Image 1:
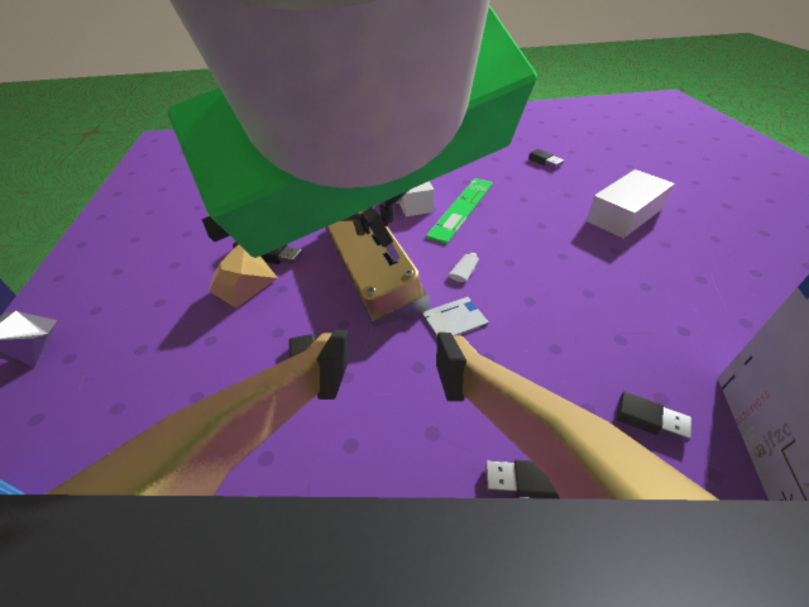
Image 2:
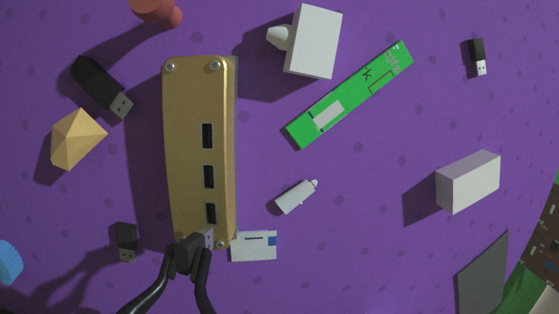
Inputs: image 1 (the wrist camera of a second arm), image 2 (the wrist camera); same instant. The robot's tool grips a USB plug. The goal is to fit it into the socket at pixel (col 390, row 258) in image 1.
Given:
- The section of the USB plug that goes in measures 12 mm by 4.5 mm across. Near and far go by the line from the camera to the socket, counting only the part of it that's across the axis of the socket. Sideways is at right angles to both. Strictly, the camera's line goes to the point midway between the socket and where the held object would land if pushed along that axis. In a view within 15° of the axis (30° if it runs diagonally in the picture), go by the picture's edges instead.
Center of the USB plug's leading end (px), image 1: [394, 255]
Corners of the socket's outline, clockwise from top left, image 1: [382, 254], [390, 250], [398, 262], [390, 266]
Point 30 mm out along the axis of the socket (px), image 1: [377, 218]
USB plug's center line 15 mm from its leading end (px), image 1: [382, 235]
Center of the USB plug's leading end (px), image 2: [209, 237]
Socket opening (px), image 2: [210, 213]
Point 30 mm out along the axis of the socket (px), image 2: [193, 243]
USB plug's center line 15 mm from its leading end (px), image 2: [196, 248]
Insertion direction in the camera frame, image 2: [0.05, -0.26, 0.96]
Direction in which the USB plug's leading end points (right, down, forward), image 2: [0.20, -0.11, 0.97]
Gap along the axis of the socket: 9.1 mm
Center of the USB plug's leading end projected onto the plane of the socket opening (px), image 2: [214, 228]
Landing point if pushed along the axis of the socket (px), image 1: [397, 266]
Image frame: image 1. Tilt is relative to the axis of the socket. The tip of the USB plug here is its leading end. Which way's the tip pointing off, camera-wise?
Toward the camera.
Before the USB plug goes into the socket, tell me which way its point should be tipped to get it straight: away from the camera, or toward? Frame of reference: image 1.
Away
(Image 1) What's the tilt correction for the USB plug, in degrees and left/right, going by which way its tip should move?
10° left
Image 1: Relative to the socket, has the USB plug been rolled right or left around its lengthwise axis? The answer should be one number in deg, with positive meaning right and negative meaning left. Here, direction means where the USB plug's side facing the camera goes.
0
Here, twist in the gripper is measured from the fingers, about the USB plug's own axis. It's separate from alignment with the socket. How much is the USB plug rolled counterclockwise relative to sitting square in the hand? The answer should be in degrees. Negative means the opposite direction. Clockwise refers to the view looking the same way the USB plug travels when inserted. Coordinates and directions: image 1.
-1
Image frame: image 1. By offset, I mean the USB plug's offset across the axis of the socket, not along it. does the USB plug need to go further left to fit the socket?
yes
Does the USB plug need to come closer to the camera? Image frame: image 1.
No.
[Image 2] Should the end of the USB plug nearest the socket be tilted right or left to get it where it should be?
left
